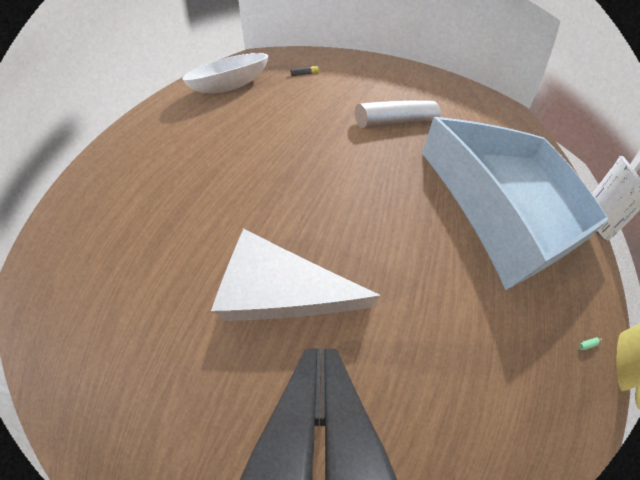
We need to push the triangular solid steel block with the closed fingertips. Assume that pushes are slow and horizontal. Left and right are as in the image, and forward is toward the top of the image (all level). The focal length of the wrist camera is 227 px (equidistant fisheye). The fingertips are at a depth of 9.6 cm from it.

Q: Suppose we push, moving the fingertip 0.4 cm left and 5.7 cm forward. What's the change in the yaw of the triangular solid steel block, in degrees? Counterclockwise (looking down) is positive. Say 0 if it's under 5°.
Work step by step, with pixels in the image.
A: The push goes from (320, 351) to (313, 246).
In the image, it goes mostly up.
The center of mass is at (277, 284).
The push's line passes right of the center of mass.
Pushing up, right of the center of mass, turns it counterclockwise.
Answer: 55
